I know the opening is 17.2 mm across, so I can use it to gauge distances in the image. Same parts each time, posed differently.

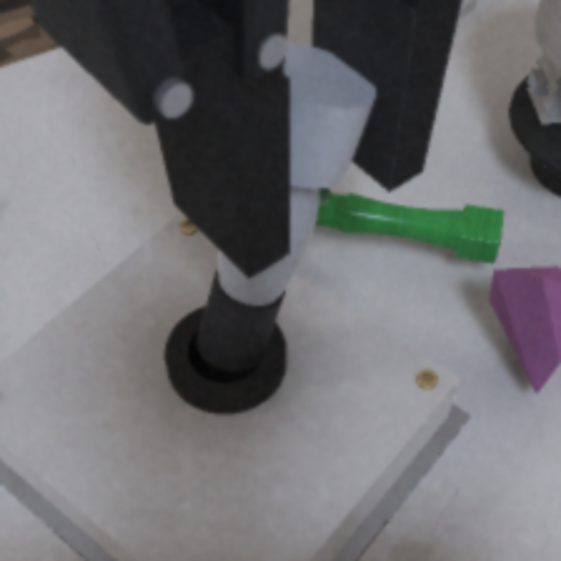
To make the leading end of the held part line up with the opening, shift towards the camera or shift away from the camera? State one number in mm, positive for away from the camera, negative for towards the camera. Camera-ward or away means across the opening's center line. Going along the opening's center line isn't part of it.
1
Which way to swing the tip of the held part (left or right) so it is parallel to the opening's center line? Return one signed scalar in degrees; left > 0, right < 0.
-17
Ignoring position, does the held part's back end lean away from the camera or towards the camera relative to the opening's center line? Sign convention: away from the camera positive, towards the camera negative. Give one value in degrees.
11
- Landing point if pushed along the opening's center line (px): x=230, y=355
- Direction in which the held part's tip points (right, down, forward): [-0.27, 0.69, 0.67]

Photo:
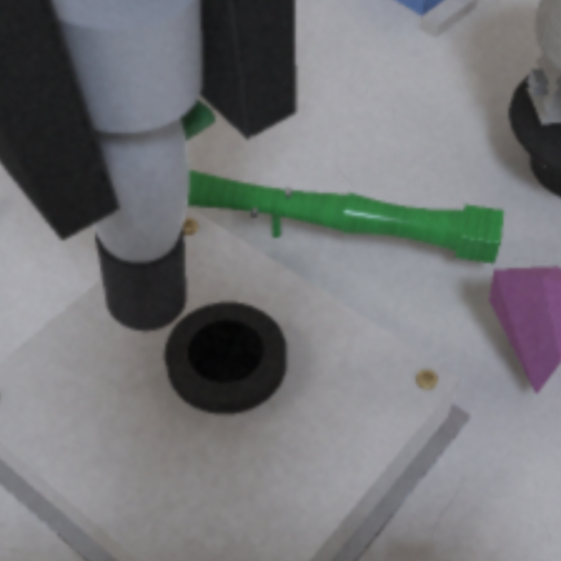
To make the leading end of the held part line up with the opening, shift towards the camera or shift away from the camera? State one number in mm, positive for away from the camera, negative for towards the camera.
5
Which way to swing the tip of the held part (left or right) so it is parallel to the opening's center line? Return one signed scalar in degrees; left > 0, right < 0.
-5
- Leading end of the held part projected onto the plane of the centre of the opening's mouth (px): x=165, y=381
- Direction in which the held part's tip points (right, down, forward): [-0.08, 0.55, 0.83]

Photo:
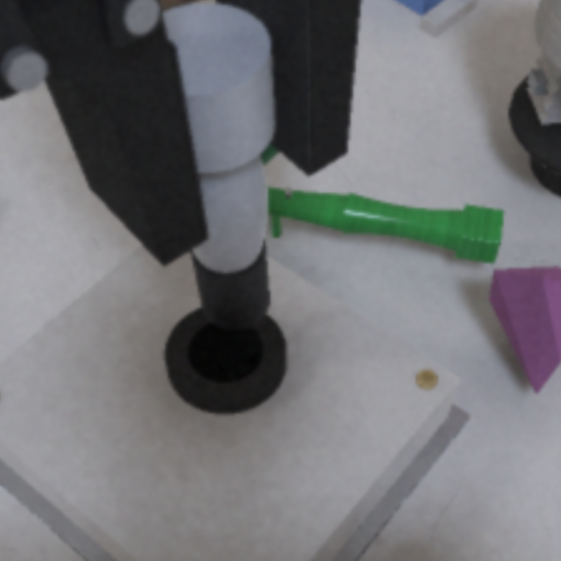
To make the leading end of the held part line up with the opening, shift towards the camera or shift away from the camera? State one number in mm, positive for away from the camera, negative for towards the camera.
-6
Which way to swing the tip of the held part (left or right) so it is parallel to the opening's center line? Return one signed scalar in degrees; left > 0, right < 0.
2
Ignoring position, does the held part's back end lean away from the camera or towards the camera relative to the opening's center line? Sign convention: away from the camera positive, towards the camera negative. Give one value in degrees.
-1
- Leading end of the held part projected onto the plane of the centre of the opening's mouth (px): x=238, y=329
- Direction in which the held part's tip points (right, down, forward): [0.03, 0.53, 0.85]

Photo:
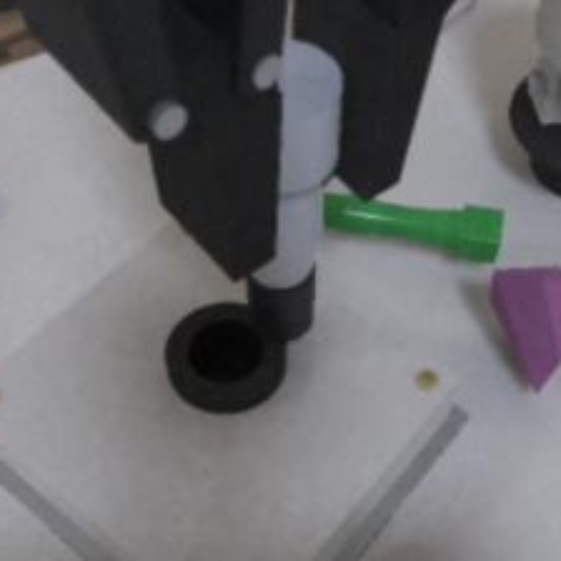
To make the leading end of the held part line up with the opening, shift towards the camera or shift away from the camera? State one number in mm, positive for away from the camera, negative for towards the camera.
-8
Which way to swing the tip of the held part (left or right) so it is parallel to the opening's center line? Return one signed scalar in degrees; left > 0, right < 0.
0
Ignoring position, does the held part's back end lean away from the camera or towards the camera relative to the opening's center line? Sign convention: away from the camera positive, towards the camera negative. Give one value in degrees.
0
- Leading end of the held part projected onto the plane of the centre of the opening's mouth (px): x=281, y=318
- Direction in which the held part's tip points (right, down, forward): [0.00, 0.55, 0.83]

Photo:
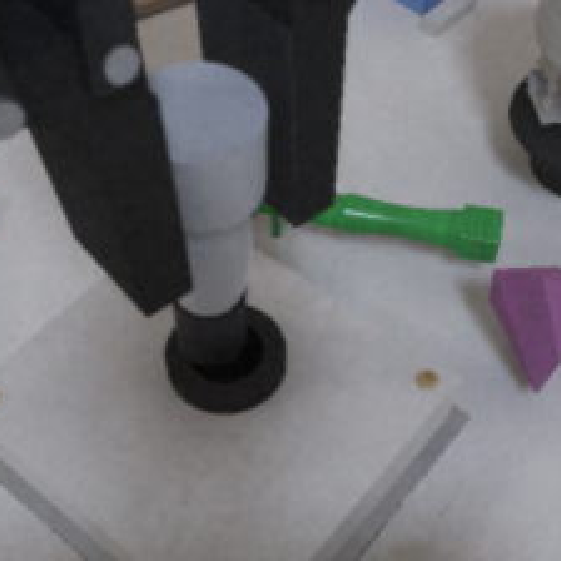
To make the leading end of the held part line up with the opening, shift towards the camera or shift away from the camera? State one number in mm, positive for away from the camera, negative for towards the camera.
0
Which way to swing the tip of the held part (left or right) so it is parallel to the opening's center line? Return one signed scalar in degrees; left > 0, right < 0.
-2
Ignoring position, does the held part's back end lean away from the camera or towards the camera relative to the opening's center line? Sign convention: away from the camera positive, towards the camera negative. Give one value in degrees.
-4
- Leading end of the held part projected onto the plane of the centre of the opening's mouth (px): x=214, y=352
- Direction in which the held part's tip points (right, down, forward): [-0.04, 0.49, 0.87]

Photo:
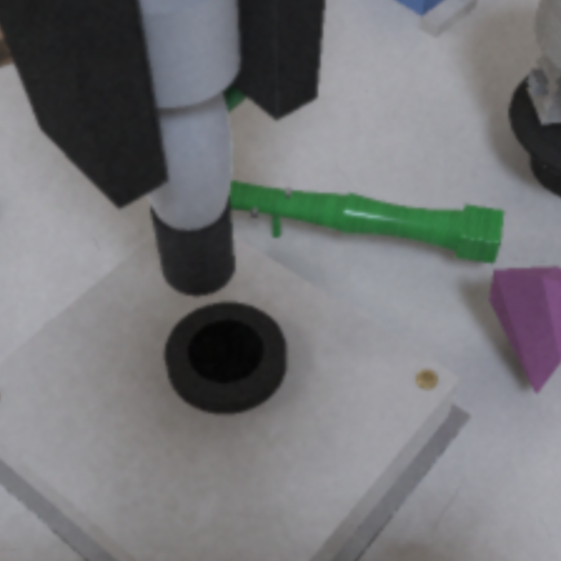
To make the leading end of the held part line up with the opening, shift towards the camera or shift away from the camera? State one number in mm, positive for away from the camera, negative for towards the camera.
-6
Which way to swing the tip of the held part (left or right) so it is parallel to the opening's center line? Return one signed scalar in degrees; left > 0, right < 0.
0
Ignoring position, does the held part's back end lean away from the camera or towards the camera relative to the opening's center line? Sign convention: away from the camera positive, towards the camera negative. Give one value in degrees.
0
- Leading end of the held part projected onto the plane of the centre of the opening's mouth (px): x=207, y=329
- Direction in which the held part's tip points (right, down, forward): [0.00, 0.55, 0.83]

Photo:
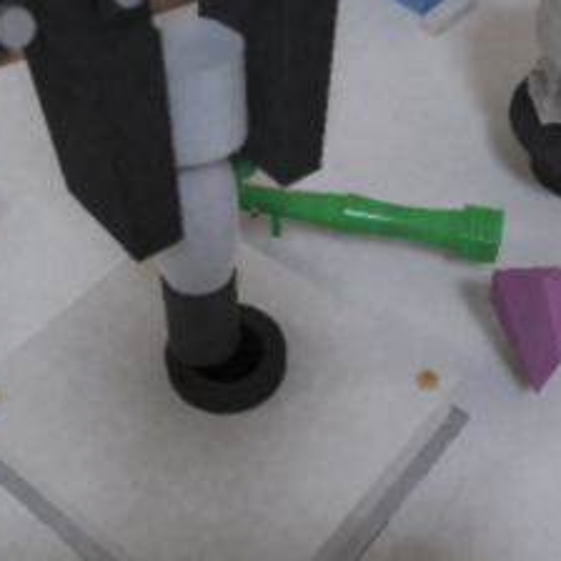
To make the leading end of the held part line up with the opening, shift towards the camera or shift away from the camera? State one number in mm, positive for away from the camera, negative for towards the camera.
2
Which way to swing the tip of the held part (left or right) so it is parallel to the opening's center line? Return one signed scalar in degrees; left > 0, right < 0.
-2
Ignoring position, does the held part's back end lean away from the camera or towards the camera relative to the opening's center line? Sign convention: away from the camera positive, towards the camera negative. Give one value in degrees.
11
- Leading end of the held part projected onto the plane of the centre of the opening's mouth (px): x=207, y=361
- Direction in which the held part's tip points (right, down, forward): [0.00, 0.71, 0.71]

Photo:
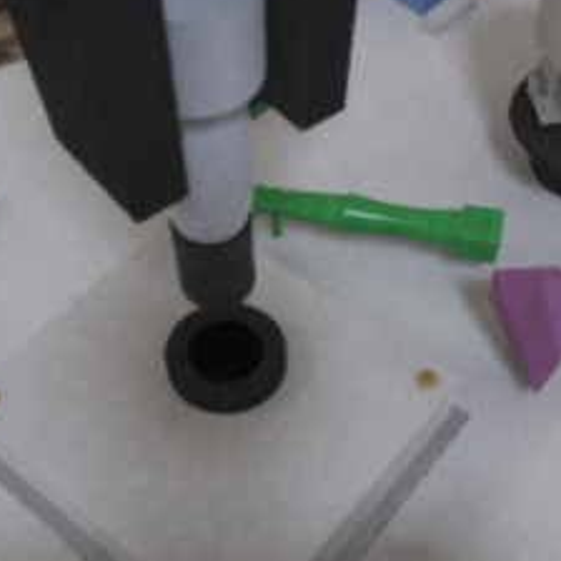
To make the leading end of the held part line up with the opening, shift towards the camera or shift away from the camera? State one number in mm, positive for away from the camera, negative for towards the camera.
0
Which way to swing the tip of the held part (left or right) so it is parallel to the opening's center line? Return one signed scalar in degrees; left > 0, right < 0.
0
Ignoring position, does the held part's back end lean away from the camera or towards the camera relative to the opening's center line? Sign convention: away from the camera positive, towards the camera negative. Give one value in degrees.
0
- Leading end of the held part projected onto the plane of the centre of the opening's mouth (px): x=225, y=350
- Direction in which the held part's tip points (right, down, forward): [0.00, 0.55, 0.84]
